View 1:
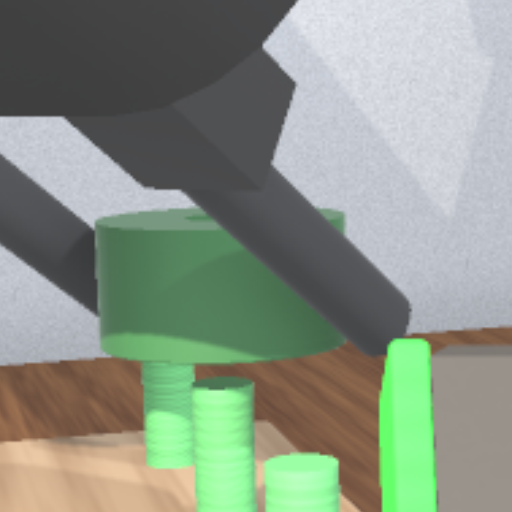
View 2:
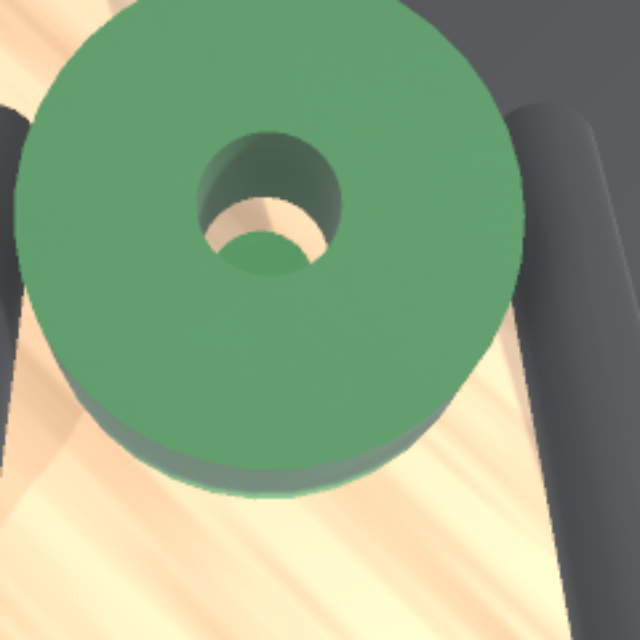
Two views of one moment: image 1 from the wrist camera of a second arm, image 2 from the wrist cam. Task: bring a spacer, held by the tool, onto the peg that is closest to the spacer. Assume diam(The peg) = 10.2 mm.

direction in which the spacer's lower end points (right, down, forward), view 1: [0.03, 0.99, 0.15]

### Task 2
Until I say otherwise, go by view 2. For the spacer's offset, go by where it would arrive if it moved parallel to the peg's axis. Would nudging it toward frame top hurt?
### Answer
Yes

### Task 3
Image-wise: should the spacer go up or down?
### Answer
Down
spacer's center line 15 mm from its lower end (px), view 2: (267, 220)

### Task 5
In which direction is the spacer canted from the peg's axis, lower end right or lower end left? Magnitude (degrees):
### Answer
1° right
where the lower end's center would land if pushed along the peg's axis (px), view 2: (261, 275)
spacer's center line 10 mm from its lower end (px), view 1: (222, 283)

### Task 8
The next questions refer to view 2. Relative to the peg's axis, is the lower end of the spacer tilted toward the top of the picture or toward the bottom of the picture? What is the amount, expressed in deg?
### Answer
1° down
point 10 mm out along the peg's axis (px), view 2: (264, 263)
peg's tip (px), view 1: (221, 383)
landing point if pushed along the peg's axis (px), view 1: (225, 382)
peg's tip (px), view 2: (261, 285)
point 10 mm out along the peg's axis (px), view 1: (219, 323)
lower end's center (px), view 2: (264, 261)
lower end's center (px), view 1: (223, 343)

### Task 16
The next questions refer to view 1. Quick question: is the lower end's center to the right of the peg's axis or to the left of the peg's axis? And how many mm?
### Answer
0.6 mm right

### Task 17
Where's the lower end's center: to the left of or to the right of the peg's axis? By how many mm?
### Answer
0.6 mm right

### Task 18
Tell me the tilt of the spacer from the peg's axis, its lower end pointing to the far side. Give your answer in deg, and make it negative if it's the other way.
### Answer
-1
